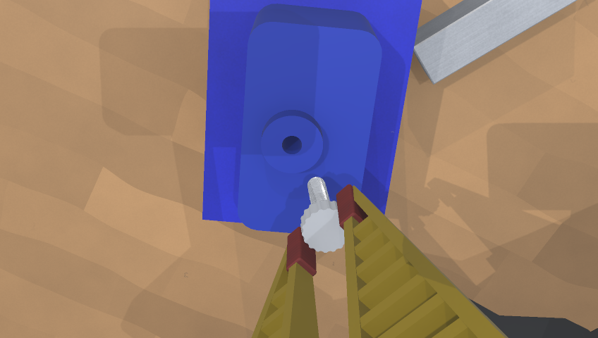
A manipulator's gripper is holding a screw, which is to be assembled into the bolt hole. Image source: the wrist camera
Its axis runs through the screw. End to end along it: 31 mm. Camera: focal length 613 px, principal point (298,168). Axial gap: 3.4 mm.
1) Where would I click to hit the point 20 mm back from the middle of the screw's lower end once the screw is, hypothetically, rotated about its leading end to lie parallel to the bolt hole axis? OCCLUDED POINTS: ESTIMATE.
(317,213)
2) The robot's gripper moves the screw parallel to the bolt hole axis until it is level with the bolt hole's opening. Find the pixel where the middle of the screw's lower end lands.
(316,180)
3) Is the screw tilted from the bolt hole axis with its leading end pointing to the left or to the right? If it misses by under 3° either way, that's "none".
left
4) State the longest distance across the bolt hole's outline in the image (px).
20
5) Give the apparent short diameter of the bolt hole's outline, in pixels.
18
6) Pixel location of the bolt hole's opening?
(291,145)
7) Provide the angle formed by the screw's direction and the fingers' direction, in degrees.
4.4
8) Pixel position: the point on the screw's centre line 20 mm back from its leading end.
(322,212)
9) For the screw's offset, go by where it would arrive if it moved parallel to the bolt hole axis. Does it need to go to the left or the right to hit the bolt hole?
left
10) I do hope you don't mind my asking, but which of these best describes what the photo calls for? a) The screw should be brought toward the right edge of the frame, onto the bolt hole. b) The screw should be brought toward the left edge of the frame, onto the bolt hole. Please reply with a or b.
b
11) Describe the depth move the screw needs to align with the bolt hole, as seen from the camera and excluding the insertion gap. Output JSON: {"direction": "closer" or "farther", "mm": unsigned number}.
{"direction": "closer", "mm": 13}
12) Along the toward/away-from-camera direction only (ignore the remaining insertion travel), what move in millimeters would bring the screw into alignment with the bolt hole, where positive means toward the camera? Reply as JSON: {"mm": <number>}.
{"mm": 13}
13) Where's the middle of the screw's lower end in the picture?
(316,184)
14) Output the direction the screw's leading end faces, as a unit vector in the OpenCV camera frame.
[-0.07, -0.40, 0.91]
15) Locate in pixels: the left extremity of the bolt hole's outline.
(281,145)
